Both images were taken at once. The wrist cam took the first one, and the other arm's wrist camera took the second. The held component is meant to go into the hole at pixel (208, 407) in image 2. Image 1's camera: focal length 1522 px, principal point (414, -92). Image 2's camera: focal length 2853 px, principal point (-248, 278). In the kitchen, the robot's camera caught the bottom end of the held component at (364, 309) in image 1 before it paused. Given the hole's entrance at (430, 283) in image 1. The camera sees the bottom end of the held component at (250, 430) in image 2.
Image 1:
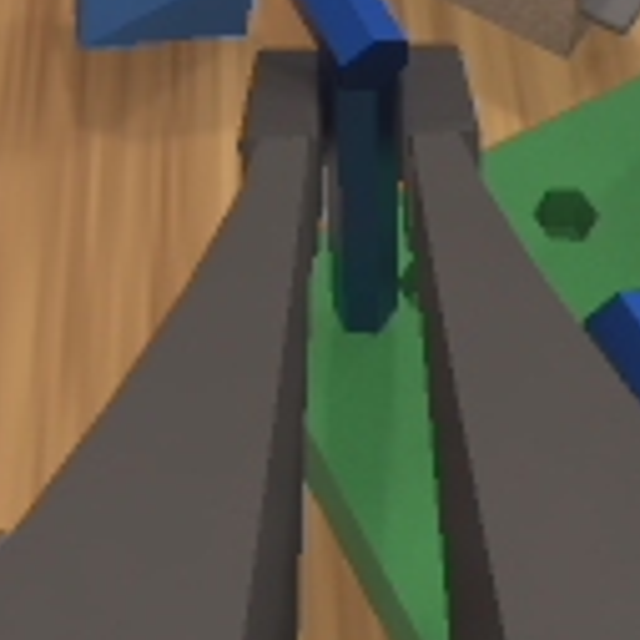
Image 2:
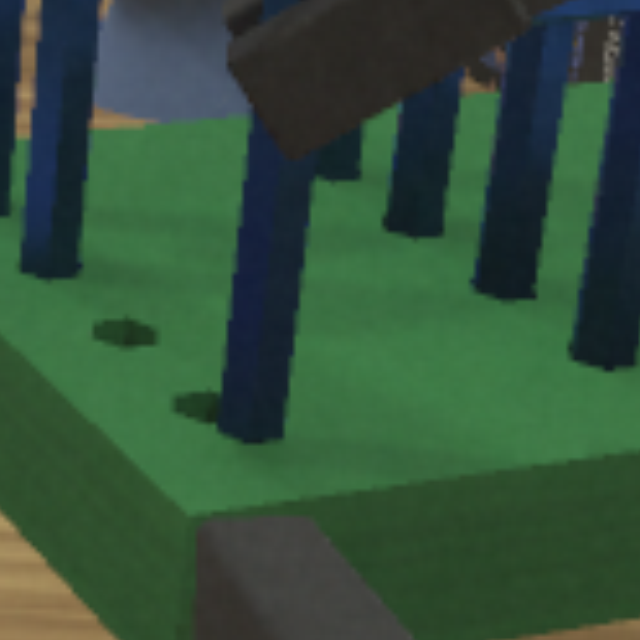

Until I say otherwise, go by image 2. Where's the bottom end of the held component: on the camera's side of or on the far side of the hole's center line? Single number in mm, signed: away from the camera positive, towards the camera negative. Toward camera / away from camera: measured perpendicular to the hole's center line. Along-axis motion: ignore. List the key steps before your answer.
Image 2: lower end at (250, 430), hole at (208, 407)
Image 1: lower end at (364, 309), hole at (430, 283)
Let g be the gap along the axis, d the offset away from image 2's camera, and s the offset to the right in image 2
s ≈ 3.9 mm
In image 2 it looks -1.6 mm out along the axis: 0.91 g + 0.42 d = -1.6
In image 1 it looks -6.7 mm across the axis (right is positive): 1.0 d + 0.01 s = -6.7
Solving: g = 1.4 mm, d = -6.7 mm
=> -6.7
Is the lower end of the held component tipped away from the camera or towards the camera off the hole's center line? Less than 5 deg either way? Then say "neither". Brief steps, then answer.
If it were straight, the held component would be seen about 65° from end-on
It's seen about 65° from end-on
Its top leans 65 - 65 = 0°
=> neither
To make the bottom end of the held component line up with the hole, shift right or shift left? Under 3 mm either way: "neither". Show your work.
Lower end at (250, 430), hole at (208, 407)
Gap along the axis ≈ 1.4 mm
Pushed straight in, it lands at (248, 444)
Its miss has a component of 44.2 px right
Scale that way ≈ 11.3 px/mm
Offset = 44.2 / 11.3 = 3.9 mm
=> left
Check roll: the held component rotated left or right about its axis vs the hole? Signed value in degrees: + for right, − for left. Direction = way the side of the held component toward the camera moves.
-3
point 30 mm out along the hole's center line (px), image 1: (437, 119)
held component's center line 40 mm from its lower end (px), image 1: (358, 77)
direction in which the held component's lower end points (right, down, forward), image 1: [-0.01, 0.68, 0.74]
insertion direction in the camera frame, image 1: [-0.01, 0.68, 0.74]
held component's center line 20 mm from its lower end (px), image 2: (274, 220)
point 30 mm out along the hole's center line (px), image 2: (242, 95)
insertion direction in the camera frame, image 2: [-0.03, 0.92, 0.39]
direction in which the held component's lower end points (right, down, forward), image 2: [-0.03, 0.92, 0.39]
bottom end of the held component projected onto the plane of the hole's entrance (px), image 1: (364, 315)
